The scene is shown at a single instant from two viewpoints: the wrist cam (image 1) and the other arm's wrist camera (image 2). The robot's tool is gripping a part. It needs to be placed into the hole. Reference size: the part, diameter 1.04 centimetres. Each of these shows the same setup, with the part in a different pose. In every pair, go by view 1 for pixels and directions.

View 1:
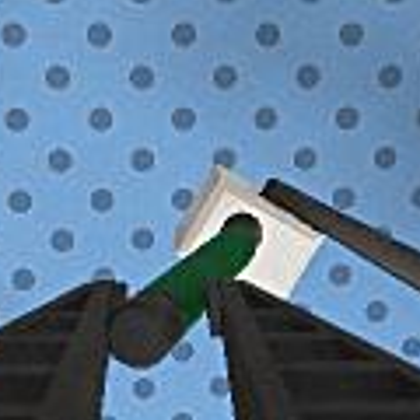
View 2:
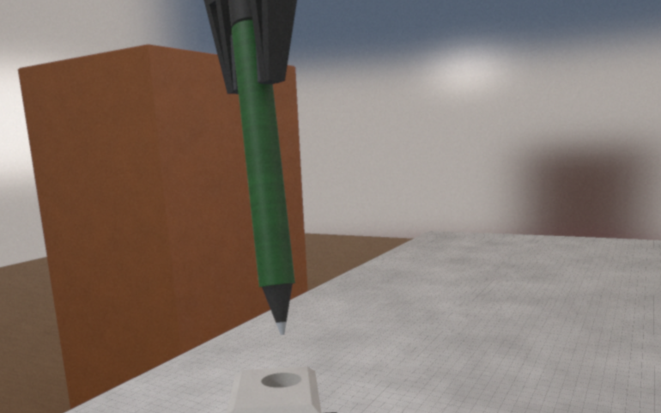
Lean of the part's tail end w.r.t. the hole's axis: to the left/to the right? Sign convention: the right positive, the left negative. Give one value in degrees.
-14

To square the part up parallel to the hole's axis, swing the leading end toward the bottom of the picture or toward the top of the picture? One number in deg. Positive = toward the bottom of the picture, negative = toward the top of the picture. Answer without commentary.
-4
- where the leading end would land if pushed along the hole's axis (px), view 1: (240,228)

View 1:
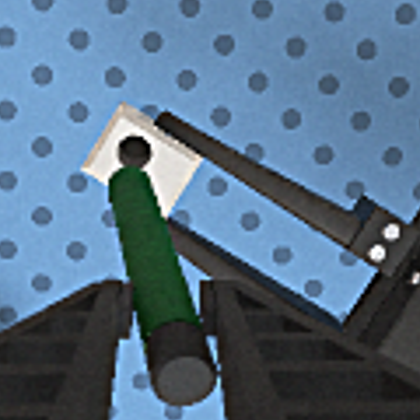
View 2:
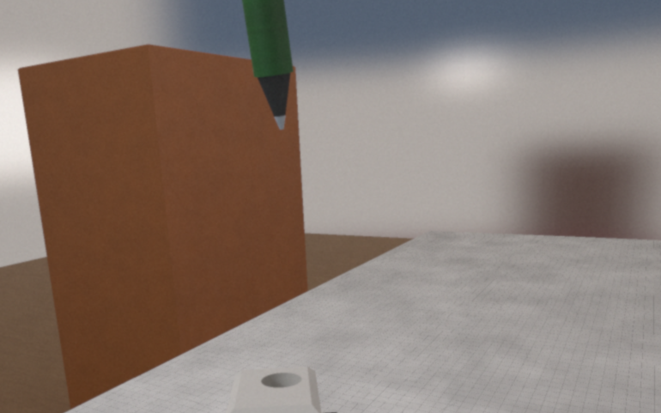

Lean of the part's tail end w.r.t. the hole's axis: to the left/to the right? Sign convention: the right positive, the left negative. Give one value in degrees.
8

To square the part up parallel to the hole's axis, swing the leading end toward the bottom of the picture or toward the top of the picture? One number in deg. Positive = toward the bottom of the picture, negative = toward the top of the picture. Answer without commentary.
11
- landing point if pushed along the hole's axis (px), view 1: (133,140)

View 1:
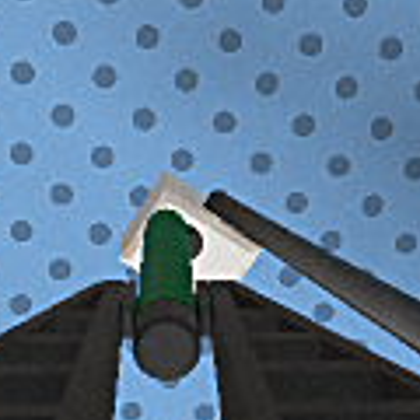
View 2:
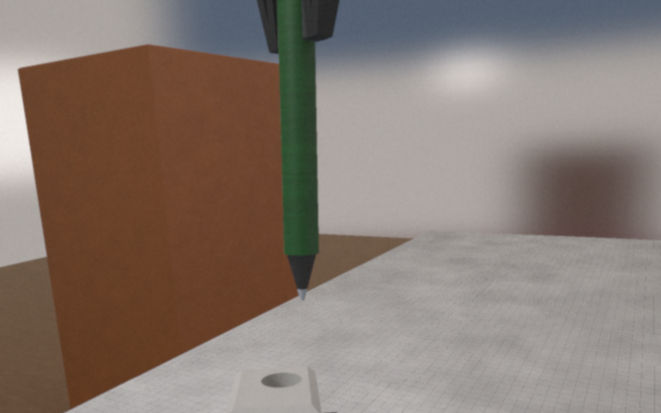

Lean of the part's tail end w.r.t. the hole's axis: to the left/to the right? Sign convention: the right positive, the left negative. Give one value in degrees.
-1

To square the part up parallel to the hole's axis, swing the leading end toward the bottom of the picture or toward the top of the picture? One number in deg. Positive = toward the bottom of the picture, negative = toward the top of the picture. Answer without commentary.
-2
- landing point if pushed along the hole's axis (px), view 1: (164,202)

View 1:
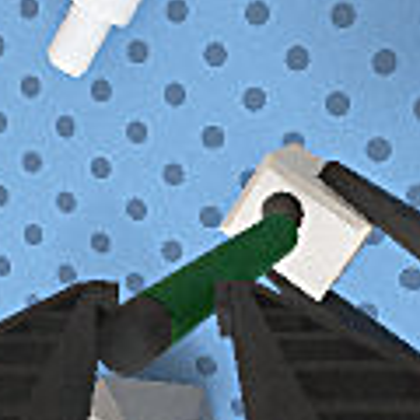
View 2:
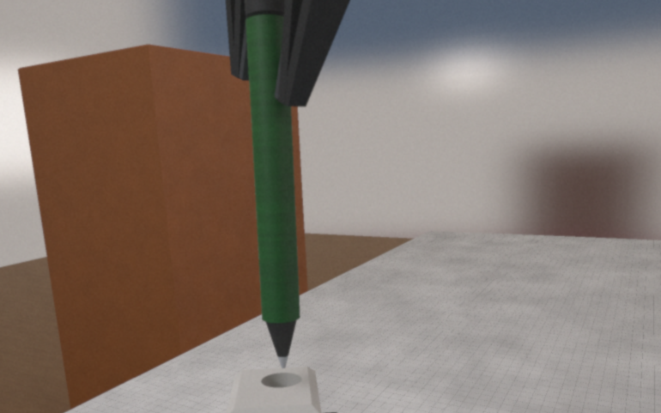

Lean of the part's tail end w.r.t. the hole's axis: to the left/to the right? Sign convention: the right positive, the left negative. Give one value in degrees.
0

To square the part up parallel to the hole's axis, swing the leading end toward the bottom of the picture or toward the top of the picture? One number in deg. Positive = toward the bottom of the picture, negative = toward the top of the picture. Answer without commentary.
0
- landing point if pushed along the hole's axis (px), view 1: (297,221)

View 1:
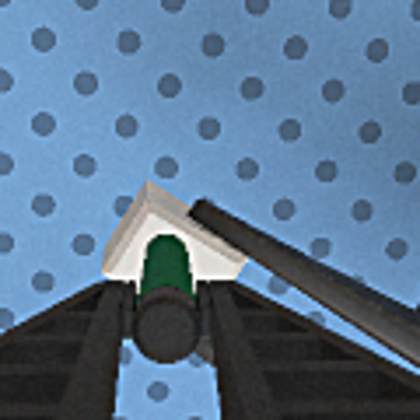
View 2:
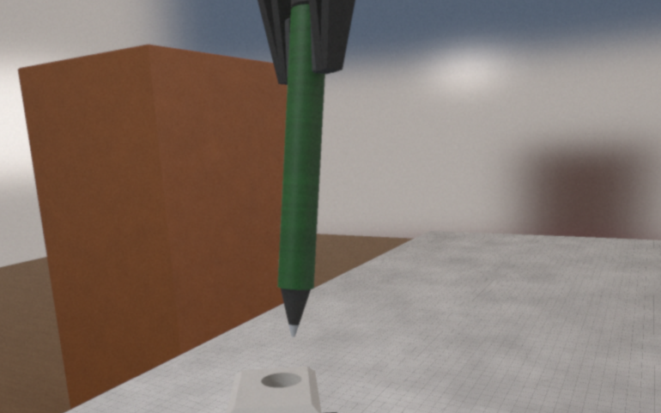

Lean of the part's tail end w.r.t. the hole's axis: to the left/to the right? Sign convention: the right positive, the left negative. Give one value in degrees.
-2

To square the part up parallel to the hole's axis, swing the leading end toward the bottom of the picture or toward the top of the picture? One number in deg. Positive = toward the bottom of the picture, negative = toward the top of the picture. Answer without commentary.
-7
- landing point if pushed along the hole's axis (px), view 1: (165,237)

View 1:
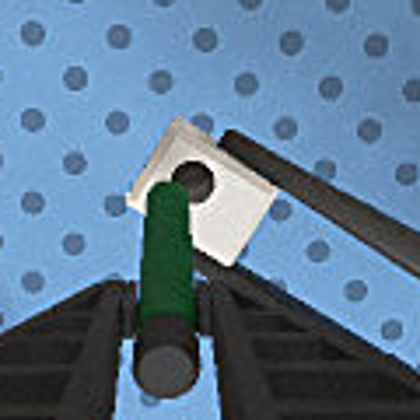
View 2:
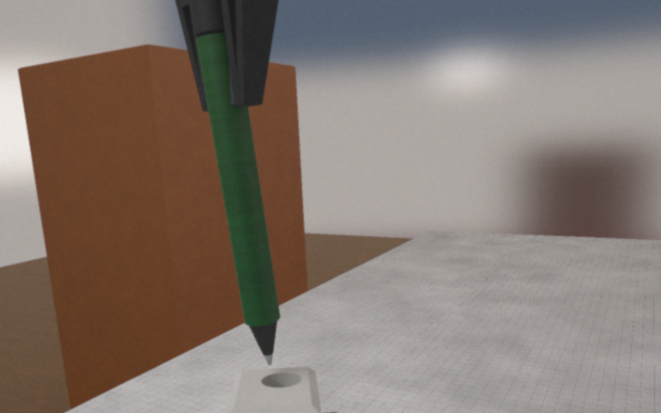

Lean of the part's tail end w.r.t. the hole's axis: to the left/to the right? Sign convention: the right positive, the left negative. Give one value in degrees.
1

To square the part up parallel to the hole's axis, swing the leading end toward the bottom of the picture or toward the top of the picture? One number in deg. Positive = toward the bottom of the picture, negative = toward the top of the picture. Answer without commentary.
7
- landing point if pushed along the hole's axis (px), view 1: (168,182)
